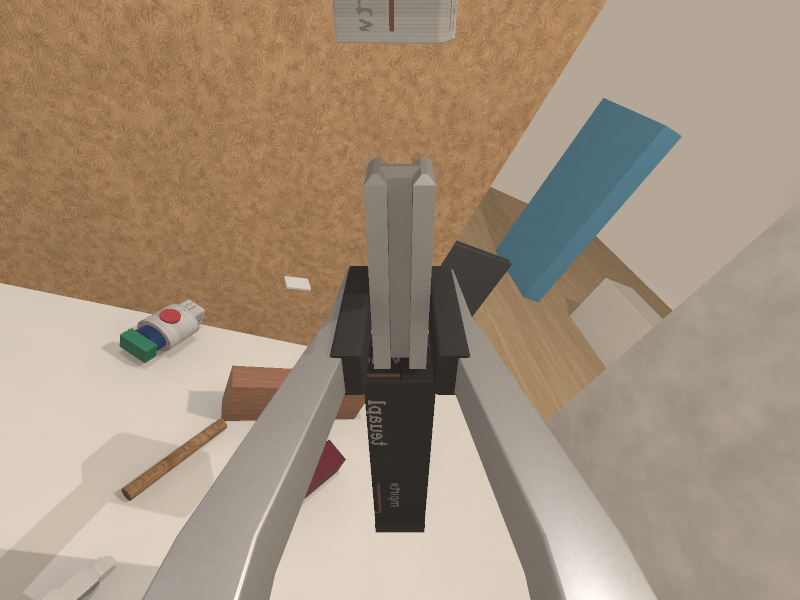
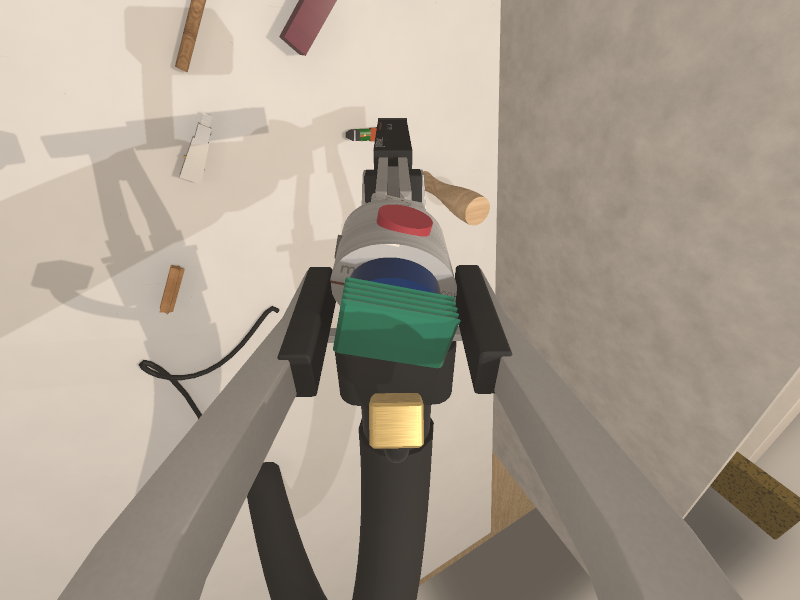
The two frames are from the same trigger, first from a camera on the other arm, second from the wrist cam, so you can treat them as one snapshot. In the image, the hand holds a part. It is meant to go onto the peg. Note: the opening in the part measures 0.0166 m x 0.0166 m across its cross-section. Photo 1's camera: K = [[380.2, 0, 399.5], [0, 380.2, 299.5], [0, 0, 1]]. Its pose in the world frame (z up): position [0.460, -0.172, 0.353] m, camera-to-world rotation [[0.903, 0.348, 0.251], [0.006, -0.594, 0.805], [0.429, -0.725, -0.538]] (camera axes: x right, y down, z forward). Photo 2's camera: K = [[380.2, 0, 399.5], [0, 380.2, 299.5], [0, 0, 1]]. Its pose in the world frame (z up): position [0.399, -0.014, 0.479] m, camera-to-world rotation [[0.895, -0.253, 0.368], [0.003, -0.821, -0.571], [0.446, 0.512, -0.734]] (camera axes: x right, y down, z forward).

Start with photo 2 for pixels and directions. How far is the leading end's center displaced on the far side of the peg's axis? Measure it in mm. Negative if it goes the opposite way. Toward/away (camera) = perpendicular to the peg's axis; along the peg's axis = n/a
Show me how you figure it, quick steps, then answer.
Photo 2: leading end at (393, 222), peg at (393, 210)
Photo 1: leading end at (399, 40), peg at (399, 165)
Let g be the gap along the axis, d the offset away from photo 2's camera, and s the offset to the right in photo 2
s ≈ -0.1 mm
In photo 2 it looks 4.8 mm out along the axis: 0.37 g + 0.93 d = 4.8
In photo 1 it looks 24.6 mm out along the axis: 0.96 g - 0.29 d = 24.6
Solving: g = 24.3 mm, d = -4.5 mm
=> -4.5
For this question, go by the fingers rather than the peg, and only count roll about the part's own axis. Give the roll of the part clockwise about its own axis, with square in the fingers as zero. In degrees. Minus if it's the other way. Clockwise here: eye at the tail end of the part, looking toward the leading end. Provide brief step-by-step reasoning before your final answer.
Across its leading end, its midline runs from (367, 217) to (418, 227)
Square in the fingers, that would run from (367, 222) to (419, 222)
So it's rolled about 13° clockwise
=> 13
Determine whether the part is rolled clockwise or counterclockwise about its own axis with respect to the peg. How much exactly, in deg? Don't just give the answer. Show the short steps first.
Across its leading end, its midline runs from (367, 217) to (418, 227)
Matched to the peg, that would run from (367, 222) to (419, 222)
So it's rolled about 13° clockwise
=> clockwise, 13°
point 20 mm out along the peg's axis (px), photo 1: (399, 67)
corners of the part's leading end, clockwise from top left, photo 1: (333, 42), (366, 38), (455, 39), (442, 44)
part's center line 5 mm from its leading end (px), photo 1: (399, 11)
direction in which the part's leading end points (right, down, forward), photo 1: [0.00, 0.80, 0.59]
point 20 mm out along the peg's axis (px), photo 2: (393, 228)
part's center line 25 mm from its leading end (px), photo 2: (393, 251)
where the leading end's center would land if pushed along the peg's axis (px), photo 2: (393, 200)
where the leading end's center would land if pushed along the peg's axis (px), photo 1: (399, 159)
